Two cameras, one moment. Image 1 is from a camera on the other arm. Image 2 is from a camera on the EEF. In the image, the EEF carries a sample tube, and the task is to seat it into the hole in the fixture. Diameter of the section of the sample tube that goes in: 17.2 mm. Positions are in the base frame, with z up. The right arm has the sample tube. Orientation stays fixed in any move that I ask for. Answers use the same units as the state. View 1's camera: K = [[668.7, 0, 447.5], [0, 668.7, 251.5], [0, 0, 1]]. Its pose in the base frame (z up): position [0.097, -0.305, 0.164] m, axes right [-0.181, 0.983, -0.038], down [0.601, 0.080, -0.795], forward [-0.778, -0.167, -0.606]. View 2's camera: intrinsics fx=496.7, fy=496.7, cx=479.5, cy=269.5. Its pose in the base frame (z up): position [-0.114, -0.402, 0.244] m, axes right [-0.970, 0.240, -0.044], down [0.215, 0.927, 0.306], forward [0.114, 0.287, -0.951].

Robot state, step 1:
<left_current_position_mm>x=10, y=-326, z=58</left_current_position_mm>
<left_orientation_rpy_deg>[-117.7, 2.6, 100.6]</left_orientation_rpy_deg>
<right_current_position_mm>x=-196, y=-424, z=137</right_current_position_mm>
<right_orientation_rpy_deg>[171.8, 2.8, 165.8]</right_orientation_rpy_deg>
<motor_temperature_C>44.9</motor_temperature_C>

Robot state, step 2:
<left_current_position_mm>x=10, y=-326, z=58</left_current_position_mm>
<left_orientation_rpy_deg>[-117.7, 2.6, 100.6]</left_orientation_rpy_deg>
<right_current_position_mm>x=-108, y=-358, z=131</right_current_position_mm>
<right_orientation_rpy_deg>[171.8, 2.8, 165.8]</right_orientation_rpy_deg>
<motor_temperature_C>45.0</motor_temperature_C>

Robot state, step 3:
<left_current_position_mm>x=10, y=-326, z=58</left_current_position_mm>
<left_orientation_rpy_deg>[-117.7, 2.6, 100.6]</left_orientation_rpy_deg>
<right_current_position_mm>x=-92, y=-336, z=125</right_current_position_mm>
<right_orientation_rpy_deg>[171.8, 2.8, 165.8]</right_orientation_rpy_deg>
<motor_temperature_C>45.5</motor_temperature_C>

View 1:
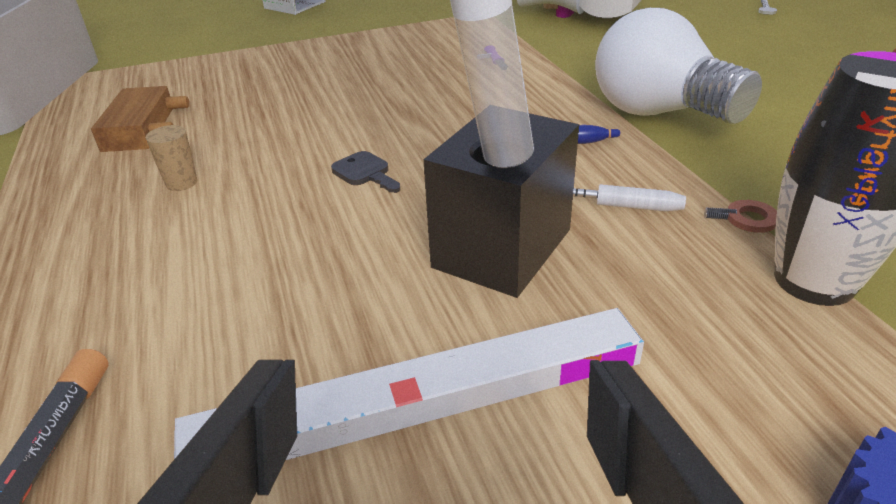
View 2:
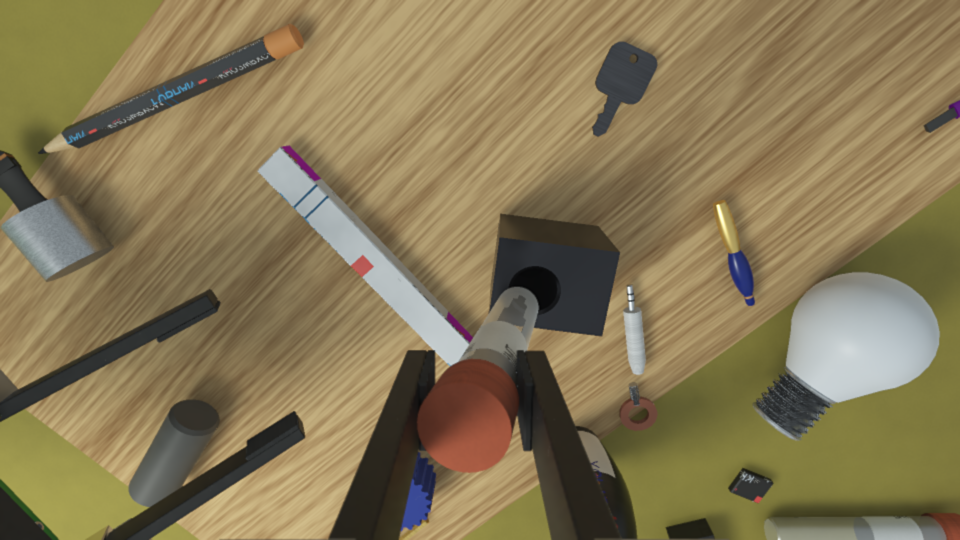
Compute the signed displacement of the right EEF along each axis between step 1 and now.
x=104, y=88, z=-12
